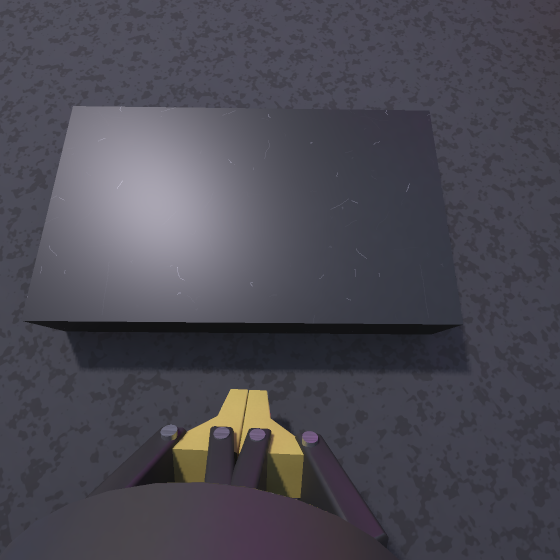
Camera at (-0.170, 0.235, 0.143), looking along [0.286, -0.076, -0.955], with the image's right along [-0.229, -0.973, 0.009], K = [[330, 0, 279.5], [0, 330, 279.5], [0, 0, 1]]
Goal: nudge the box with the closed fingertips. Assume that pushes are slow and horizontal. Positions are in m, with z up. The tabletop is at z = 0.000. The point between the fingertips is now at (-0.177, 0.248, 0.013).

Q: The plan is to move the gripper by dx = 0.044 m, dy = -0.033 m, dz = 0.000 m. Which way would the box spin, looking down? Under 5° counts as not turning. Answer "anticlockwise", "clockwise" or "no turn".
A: anticlockwise

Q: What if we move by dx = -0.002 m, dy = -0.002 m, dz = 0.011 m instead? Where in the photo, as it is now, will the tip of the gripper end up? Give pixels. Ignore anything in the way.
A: (252, 417)

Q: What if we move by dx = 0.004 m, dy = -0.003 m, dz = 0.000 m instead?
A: (255, 394)

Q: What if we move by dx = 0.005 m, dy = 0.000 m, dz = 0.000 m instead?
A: (245, 393)

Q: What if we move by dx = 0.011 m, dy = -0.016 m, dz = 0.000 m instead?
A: (283, 366)

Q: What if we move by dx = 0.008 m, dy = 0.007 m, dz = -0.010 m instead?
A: (229, 390)

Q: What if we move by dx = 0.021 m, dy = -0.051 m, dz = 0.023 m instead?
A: (380, 311)

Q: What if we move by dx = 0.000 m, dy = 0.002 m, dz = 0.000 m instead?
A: (242, 409)
